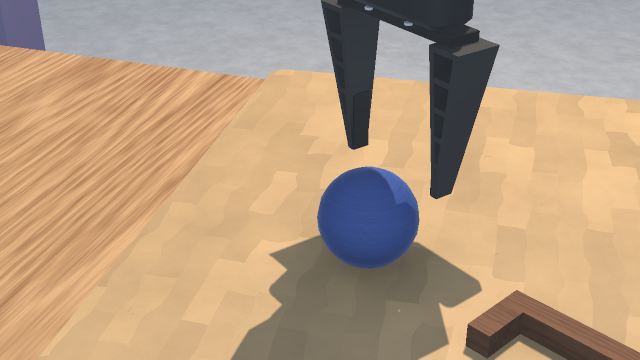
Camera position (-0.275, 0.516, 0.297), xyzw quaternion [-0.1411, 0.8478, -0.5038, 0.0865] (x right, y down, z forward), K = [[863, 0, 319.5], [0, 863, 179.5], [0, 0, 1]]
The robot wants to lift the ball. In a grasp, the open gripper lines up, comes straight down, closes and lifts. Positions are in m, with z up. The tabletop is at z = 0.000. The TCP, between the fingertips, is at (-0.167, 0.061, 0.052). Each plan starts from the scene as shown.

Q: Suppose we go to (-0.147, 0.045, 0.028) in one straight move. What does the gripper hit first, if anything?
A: The ball

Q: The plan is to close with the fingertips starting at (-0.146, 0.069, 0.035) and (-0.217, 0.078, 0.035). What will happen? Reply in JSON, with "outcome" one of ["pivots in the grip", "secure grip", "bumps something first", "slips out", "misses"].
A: {"outcome": "bumps something first"}

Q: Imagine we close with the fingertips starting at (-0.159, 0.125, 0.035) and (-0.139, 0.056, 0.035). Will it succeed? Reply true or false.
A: true

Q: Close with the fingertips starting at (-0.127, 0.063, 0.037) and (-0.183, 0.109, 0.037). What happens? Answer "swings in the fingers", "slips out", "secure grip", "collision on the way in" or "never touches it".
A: secure grip

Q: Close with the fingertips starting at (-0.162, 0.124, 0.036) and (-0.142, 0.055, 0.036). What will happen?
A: It's held firmly, and lifts cleanly.

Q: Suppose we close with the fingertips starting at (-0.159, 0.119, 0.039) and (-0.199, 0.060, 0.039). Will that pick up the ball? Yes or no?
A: No

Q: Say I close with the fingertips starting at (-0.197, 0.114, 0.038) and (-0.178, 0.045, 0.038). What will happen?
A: A finger catches its edge, and pushes it aside.

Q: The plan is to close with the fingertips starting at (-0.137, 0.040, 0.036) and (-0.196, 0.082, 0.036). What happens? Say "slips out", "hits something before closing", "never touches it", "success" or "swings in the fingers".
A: slips out

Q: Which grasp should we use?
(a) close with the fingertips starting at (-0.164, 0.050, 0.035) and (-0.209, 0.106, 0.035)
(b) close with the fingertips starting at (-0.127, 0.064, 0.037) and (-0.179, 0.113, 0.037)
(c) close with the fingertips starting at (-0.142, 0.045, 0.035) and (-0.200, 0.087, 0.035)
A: (b)

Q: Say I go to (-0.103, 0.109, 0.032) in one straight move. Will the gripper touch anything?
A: Yes.
